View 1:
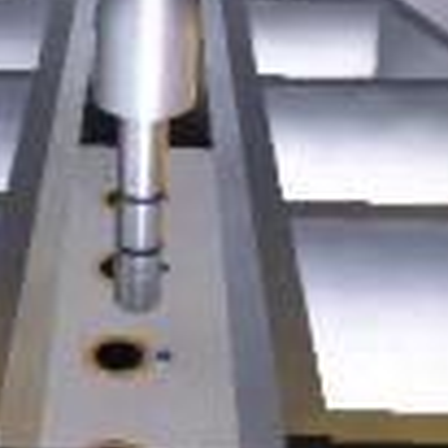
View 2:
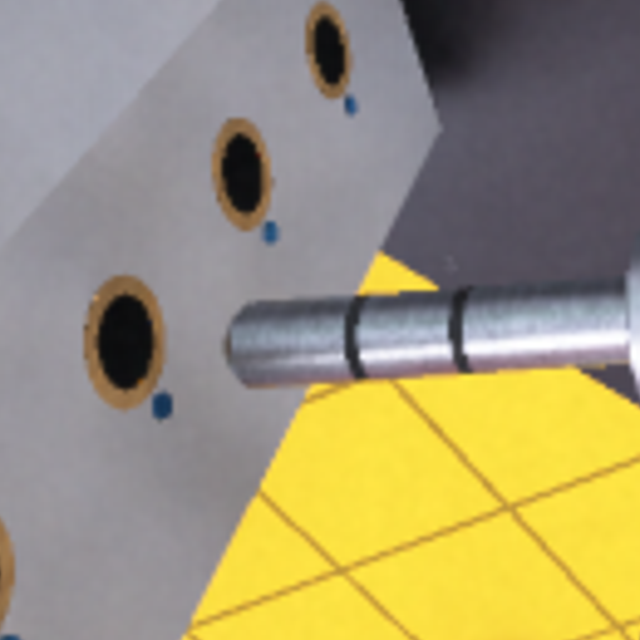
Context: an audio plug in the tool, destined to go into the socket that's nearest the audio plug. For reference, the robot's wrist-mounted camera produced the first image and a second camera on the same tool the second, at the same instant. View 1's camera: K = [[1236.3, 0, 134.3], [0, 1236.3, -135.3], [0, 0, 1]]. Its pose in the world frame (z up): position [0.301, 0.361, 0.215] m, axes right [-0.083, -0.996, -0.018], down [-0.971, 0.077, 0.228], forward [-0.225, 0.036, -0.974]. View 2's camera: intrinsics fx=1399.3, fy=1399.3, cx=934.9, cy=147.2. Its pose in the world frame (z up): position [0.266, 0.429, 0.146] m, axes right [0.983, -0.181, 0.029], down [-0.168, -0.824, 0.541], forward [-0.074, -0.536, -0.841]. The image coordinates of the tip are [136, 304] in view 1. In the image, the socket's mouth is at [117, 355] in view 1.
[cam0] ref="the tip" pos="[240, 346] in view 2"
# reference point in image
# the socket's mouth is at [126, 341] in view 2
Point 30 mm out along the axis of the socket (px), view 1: [121, 150]
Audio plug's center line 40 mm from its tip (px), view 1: [146, 24]
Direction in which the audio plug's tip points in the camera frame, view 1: [-0.03, 0.97, 0.23]
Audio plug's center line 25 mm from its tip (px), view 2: [580, 323]
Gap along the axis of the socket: 7 mm
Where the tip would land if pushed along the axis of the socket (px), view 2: [147, 354]
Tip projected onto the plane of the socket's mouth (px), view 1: [135, 349]

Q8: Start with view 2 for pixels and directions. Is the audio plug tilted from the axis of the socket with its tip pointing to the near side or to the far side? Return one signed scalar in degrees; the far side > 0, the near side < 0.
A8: -0.5

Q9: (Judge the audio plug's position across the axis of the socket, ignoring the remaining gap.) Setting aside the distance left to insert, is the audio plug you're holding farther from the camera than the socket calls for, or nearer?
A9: Farther

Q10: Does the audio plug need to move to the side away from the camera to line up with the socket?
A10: No

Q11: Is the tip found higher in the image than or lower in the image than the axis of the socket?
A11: Lower

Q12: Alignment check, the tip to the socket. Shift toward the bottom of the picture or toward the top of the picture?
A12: Up
